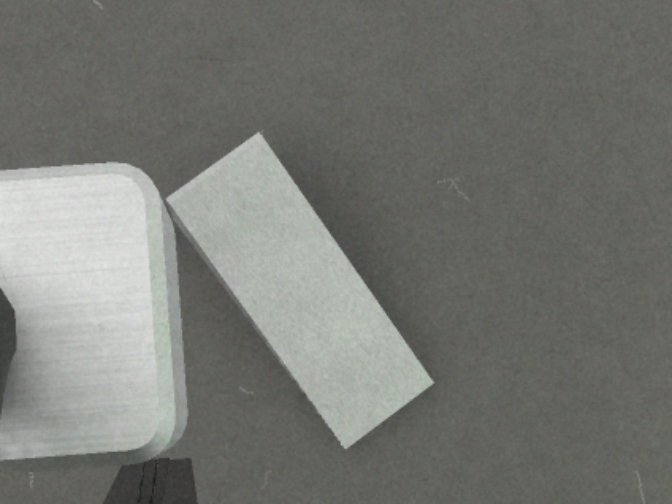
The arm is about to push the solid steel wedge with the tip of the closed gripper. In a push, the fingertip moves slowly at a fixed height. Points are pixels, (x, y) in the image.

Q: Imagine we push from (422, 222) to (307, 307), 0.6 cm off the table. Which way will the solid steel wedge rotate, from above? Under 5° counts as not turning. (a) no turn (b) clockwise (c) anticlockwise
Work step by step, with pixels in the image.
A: In the image, it goes mostly left.
The center of mass is at (278, 264).
The push's line passes below the center of mass.
Pushing left, below the center of mass, turns it clockwise.
Answer: b
